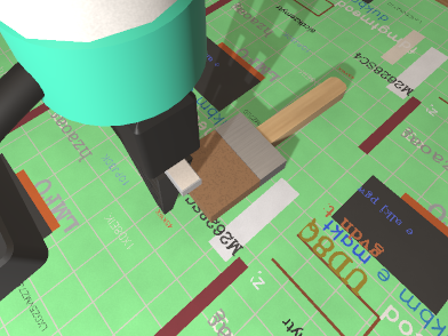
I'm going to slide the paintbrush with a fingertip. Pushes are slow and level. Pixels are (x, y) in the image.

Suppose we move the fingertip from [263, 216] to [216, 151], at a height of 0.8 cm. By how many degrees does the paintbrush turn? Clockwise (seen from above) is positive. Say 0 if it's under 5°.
25
